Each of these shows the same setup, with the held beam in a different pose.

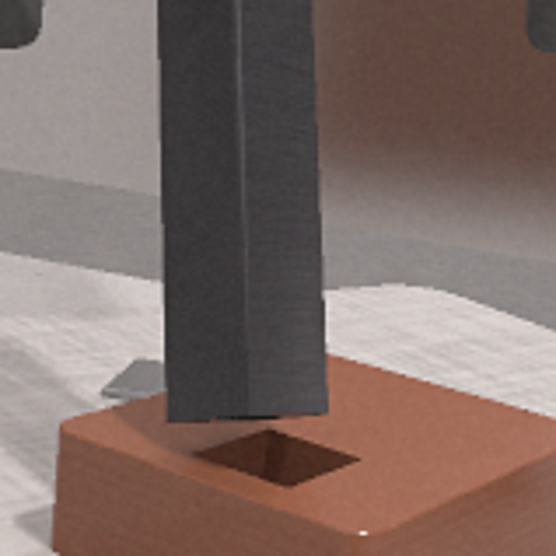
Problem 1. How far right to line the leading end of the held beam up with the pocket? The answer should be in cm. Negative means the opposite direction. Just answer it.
0.55
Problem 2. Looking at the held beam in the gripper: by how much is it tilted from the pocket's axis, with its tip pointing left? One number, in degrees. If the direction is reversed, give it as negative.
-7.2

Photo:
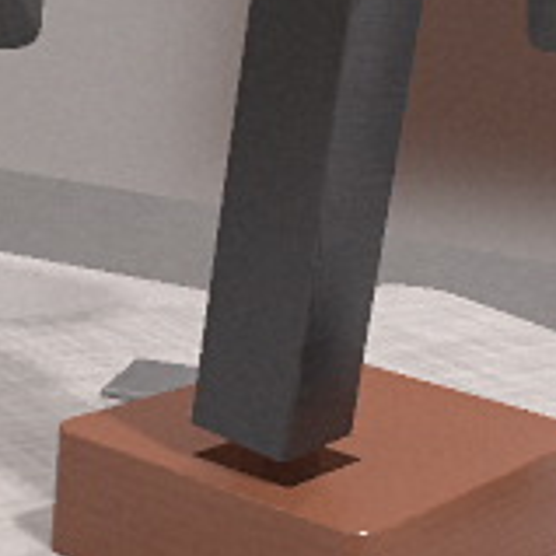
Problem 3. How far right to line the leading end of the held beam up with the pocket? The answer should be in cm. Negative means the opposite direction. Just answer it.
0.14
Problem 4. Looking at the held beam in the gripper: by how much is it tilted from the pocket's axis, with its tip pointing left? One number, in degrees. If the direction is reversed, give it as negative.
3.1
